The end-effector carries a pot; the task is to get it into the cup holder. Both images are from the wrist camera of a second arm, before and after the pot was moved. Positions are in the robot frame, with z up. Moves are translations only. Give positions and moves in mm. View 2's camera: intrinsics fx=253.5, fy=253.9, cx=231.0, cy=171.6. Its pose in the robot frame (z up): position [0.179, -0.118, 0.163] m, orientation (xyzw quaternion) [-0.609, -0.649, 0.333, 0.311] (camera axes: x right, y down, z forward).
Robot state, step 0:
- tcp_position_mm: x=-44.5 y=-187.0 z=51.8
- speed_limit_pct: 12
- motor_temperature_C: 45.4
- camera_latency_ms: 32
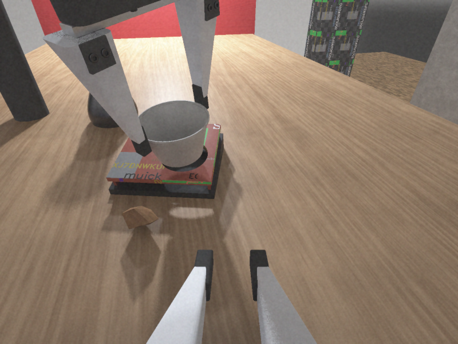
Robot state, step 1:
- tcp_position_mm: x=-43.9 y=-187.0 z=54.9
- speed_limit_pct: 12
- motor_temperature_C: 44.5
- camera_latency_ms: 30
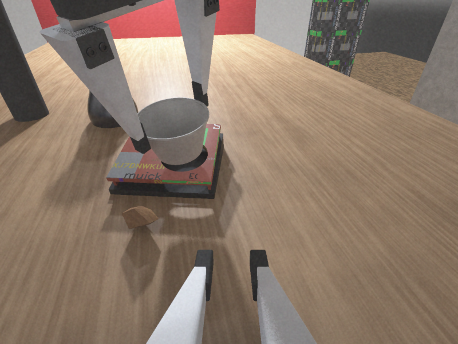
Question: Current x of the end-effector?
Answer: -43.9 mm
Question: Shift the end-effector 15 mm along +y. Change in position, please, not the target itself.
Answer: x=0.0 y=15.0 z=0.0
